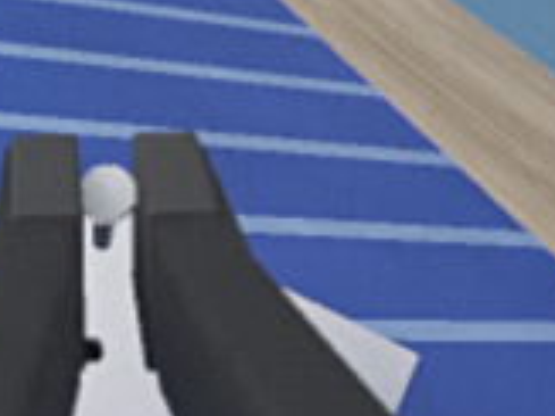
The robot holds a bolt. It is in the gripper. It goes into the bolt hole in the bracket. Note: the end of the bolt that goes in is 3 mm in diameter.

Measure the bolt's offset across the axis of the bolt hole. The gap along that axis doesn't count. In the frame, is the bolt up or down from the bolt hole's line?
It's up from the line in the frame.
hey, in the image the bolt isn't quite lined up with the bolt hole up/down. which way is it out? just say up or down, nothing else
up
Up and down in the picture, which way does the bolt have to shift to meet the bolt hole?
Down
